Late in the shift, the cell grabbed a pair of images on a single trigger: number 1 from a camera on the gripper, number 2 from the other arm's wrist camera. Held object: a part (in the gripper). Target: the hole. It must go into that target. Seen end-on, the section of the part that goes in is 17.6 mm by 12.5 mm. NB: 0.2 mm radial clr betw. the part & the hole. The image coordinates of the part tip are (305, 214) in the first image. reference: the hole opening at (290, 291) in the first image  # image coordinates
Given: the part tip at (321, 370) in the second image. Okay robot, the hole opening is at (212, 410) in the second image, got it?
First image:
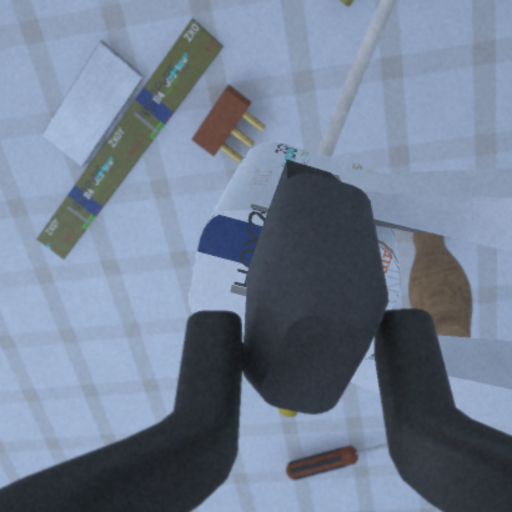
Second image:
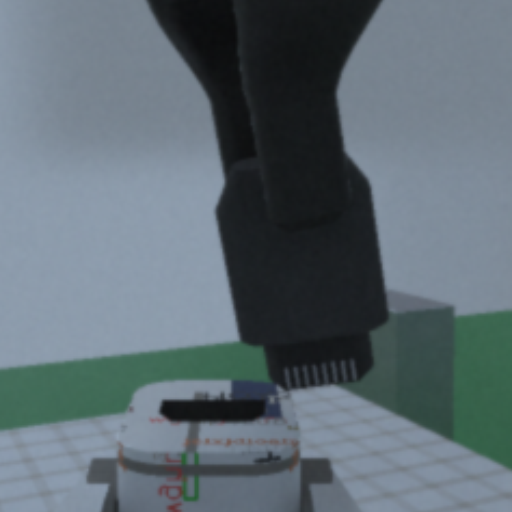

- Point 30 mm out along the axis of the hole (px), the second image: (212, 231)
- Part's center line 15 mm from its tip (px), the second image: (307, 286)

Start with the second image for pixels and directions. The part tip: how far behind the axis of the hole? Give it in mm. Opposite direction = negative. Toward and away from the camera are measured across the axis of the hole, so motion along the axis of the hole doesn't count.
2.2

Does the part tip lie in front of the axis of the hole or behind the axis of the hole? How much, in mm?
Behind, 2.2 mm
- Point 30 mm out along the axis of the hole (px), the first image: (272, 379)
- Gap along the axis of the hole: 6.4 mm

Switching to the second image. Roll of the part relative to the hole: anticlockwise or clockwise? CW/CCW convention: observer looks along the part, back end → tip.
Clockwise

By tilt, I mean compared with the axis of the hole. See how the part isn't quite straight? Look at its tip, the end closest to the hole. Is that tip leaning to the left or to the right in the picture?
Right

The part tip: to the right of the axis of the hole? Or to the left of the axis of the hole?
Right

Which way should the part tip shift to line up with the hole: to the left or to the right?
Left
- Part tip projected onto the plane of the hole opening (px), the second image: (321, 408)
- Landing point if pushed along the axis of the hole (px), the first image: (307, 201)
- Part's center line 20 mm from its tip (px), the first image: (309, 288)

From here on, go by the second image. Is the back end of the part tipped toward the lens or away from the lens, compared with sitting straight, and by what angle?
Toward the lens, 9°
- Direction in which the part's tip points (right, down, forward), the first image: [-0.01, -0.68, 0.73]

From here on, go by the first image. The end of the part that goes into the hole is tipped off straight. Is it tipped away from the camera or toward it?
toward

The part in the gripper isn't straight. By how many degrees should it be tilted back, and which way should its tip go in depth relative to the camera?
11°, tip away from the camera
